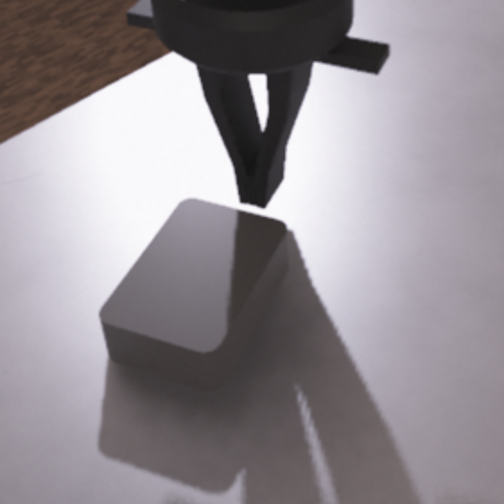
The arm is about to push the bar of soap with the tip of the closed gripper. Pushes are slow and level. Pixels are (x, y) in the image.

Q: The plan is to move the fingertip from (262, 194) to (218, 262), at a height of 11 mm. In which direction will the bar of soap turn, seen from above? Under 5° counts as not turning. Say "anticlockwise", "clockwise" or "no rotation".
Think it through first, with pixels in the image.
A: In the image, it goes mostly down.
The center of mass is at (199, 288).
The push's line passes through the center of mass.
Pushing down, through the center of mass, slides it with almost no turn.
Answer: no rotation
